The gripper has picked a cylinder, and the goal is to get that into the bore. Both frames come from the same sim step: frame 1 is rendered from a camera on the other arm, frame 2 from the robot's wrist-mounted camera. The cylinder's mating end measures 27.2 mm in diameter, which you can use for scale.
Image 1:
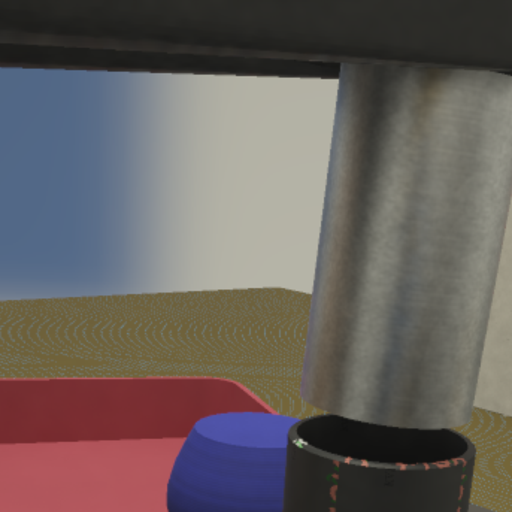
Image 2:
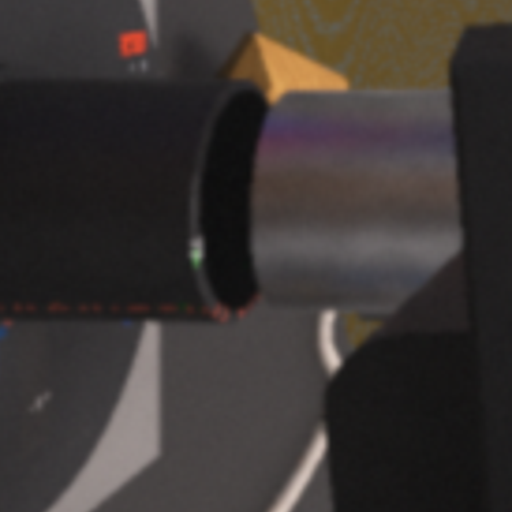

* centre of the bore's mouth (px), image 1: (382,436)
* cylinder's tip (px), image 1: (385,403)
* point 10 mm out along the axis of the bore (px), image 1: (388,375)
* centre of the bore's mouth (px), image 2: (243,199)
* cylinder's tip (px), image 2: (286,199)
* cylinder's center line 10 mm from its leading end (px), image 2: (366,199)
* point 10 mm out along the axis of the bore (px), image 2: (322,199)
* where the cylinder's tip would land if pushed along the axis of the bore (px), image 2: (243,199)
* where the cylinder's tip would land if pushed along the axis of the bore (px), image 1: (382,436)

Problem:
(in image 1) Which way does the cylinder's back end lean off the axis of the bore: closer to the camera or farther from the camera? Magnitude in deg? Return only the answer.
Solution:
1° farther

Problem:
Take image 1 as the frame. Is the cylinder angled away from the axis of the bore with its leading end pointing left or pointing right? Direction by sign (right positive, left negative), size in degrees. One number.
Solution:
-3

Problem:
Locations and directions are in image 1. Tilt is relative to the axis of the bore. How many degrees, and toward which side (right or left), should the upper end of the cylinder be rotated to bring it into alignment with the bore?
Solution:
3° to the left
